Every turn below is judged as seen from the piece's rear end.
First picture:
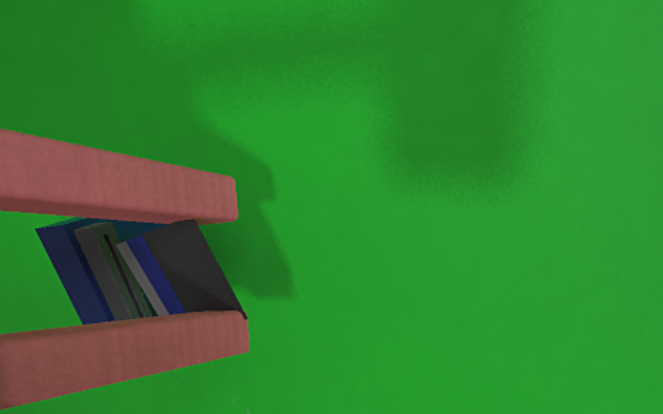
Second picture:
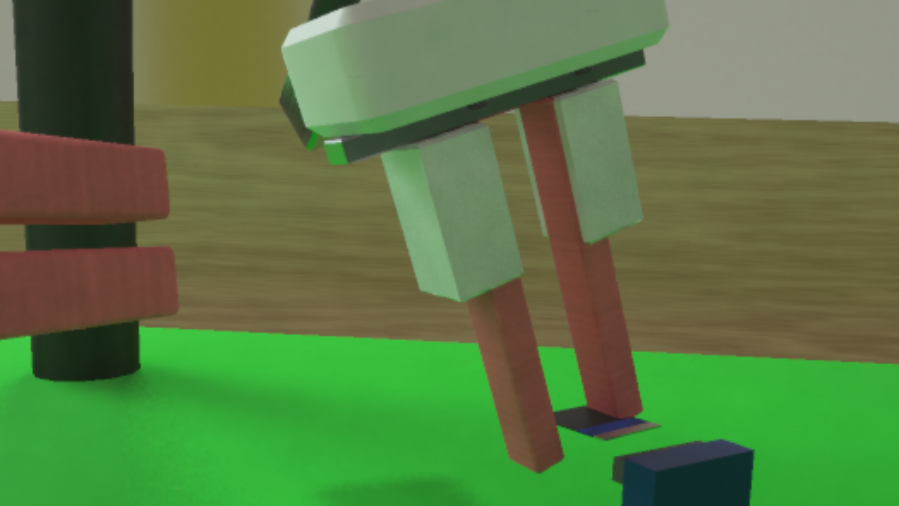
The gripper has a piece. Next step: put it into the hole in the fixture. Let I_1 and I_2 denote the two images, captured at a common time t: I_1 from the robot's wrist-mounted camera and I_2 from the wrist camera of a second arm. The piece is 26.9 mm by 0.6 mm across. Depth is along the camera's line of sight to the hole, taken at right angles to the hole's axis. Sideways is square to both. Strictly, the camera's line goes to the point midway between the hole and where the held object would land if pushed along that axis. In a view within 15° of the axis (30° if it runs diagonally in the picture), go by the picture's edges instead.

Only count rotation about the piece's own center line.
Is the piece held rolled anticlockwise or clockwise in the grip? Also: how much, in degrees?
21.1 degrees anticlockwise
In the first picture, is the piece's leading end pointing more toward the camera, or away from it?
away
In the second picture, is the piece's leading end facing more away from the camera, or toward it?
toward
